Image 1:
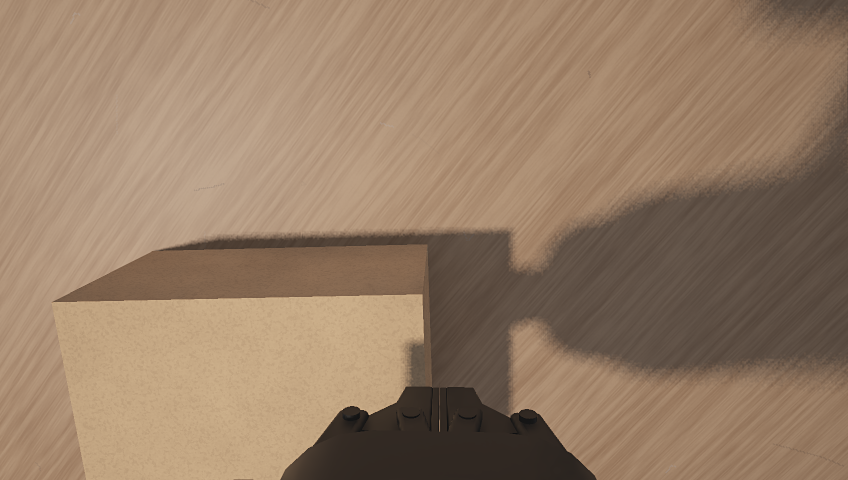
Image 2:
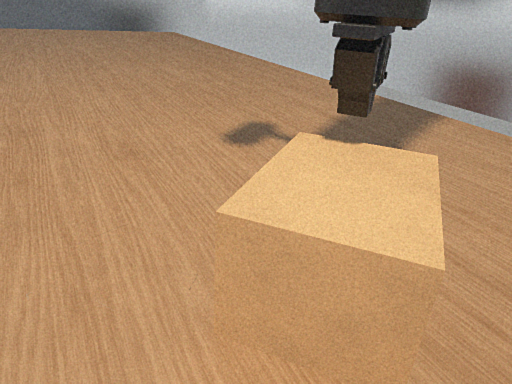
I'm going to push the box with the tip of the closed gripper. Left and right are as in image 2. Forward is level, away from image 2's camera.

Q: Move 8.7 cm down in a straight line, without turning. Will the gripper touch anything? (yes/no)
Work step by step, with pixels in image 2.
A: Path of the gripper's tip: [354, 111] to [333, 235]
Height above the table: 8.0 cm to -0.7 cm
After 1.8 cm, a finger hits the box at [361, 143].
Answer: yes
